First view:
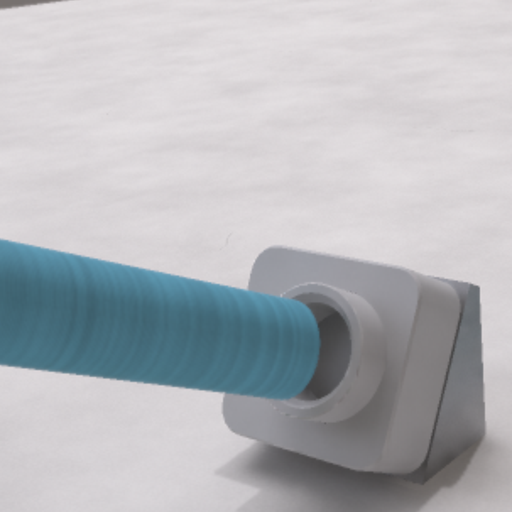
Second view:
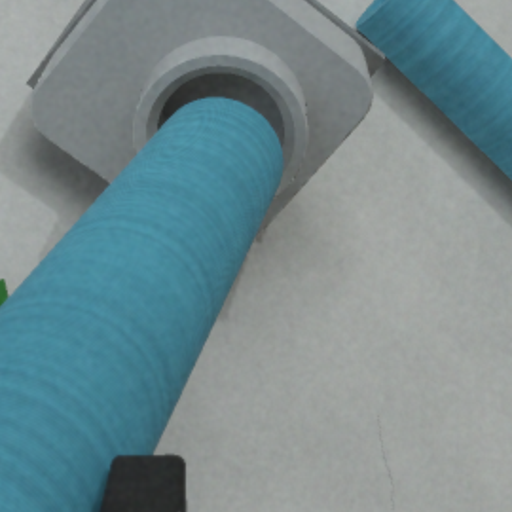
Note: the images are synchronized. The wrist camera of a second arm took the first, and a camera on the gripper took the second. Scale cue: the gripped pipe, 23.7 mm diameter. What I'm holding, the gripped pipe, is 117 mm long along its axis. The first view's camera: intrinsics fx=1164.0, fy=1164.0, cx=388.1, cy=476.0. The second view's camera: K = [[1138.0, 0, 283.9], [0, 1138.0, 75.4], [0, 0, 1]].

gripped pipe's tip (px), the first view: [285, 349]
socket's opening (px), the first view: [305, 350]
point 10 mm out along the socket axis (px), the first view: [280, 344]
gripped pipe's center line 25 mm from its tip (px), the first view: [199, 335]
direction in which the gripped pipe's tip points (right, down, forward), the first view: [0.69, 0.05, 0.72]
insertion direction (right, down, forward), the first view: [0.54, 0.05, 0.84]
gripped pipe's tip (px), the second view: [219, 160]
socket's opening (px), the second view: [220, 136]
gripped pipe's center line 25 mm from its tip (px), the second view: [186, 209]
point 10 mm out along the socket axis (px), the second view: [218, 157]
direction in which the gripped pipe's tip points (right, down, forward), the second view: [0.15, -0.24, 0.96]
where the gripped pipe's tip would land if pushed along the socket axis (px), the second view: [220, 142]
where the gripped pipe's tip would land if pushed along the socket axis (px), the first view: [307, 354]

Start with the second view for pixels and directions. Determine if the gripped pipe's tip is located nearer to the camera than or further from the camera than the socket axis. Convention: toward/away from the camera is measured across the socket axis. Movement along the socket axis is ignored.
further

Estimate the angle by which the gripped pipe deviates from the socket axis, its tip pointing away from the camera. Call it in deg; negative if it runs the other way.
3.6

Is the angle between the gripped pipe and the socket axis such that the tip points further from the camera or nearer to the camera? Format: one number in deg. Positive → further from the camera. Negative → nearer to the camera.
3.6

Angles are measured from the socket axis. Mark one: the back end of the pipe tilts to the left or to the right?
left

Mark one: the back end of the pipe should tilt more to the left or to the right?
right
